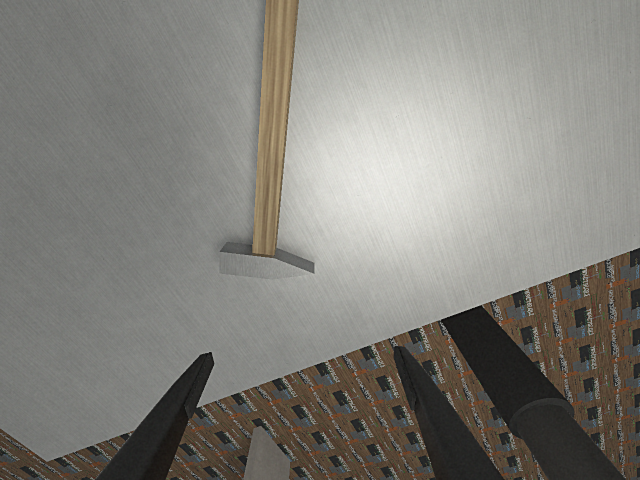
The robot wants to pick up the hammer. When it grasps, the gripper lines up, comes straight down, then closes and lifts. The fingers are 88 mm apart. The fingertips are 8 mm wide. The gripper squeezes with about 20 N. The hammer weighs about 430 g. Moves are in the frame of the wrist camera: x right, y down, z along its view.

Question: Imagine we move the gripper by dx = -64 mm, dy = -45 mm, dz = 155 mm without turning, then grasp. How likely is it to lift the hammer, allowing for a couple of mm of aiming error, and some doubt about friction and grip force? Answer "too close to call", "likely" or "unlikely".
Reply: likely

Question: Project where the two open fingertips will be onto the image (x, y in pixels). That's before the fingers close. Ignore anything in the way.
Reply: (208, 251) and (293, 248)

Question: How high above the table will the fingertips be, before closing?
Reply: 15 mm

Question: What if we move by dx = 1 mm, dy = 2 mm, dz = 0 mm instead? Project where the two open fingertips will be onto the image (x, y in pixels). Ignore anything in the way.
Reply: (215, 362) and (395, 355)

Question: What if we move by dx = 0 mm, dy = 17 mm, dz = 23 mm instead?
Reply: (228, 370) and (383, 364)

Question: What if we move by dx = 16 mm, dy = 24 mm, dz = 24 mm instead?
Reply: (256, 382) and (409, 377)

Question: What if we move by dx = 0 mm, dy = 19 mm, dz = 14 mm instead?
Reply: (223, 382) and (386, 376)

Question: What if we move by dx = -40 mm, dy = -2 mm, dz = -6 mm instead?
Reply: (123, 358) and (311, 351)

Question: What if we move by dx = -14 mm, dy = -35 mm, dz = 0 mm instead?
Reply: (185, 286) and (365, 280)

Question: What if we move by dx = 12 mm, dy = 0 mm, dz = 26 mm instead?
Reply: (251, 338) and (402, 333)
